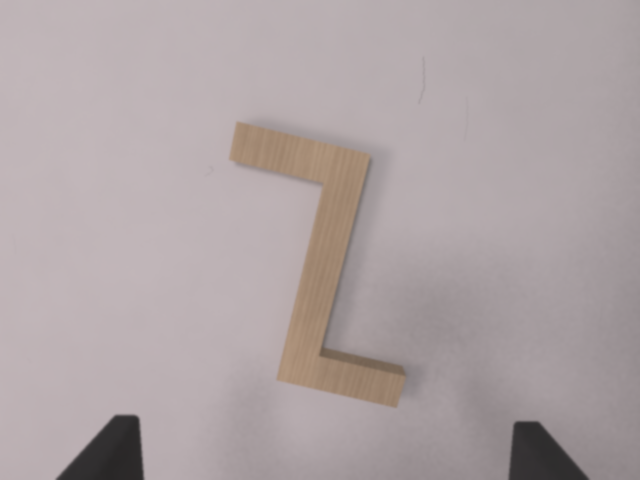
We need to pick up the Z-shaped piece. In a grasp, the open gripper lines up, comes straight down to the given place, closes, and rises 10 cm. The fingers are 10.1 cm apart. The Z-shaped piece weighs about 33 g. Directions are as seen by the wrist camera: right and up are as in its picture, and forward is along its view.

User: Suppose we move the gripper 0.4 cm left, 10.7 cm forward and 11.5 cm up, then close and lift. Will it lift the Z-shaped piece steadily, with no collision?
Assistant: No

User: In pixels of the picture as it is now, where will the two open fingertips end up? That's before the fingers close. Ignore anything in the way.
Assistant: (214, 126) and (417, 127)

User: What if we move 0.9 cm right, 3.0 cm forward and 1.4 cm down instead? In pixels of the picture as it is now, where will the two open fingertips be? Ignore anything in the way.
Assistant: (200, 452) and (500, 458)

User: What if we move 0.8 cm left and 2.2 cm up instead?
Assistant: (113, 369) and (481, 374)
